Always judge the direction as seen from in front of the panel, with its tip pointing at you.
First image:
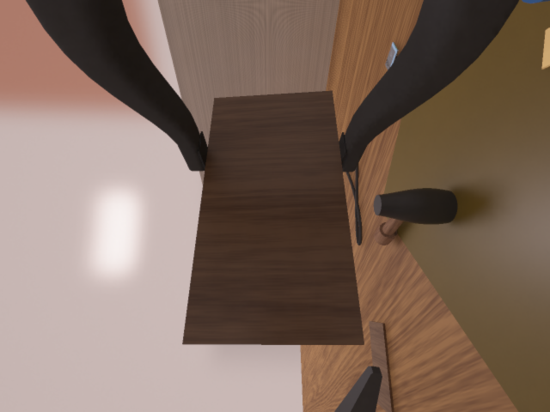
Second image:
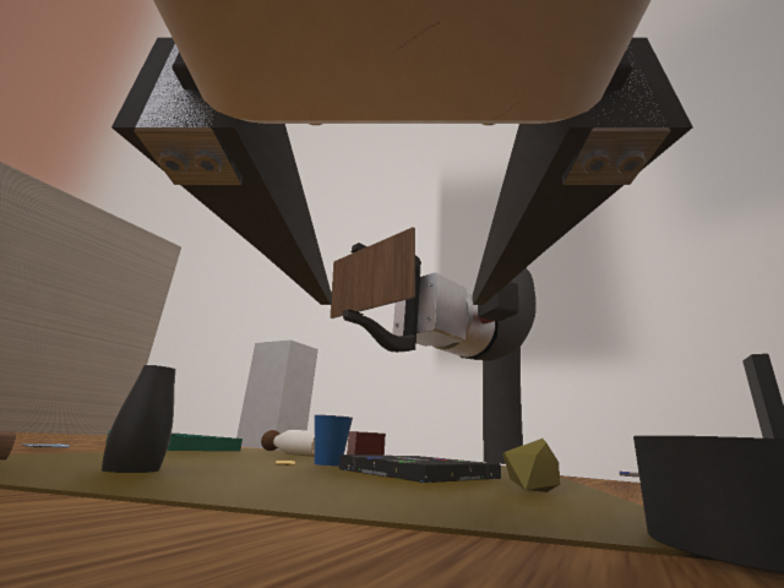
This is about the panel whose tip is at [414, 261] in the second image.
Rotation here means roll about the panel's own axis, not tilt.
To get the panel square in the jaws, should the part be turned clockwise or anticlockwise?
Clockwise
